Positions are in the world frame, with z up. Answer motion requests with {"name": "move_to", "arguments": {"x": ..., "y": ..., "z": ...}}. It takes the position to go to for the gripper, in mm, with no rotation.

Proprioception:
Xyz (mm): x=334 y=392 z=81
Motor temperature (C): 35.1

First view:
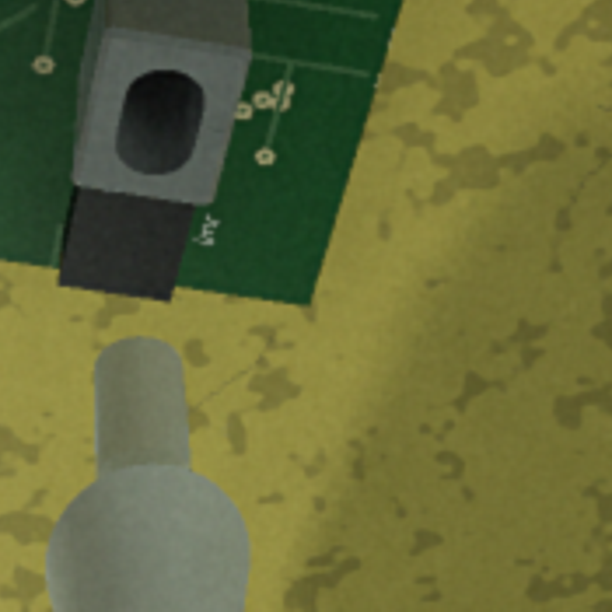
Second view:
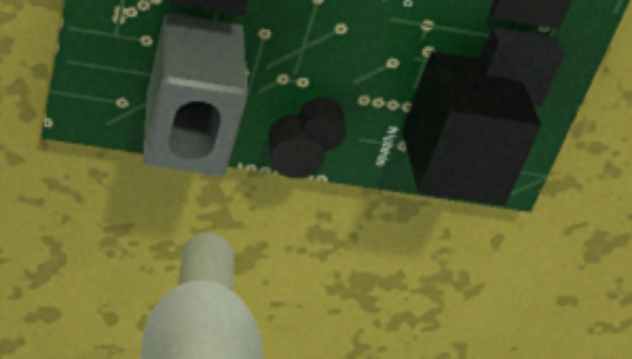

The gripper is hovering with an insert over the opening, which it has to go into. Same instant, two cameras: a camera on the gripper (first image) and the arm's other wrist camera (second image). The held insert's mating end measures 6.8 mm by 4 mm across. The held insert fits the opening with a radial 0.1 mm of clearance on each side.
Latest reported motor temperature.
35.1 C
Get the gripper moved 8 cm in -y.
{"name": "move_to", "arguments": {"x": 334, "y": 312, "z": 81}}
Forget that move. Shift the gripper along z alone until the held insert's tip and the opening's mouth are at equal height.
{"name": "move_to", "arguments": {"x": 334, "y": 392, "z": 64}}
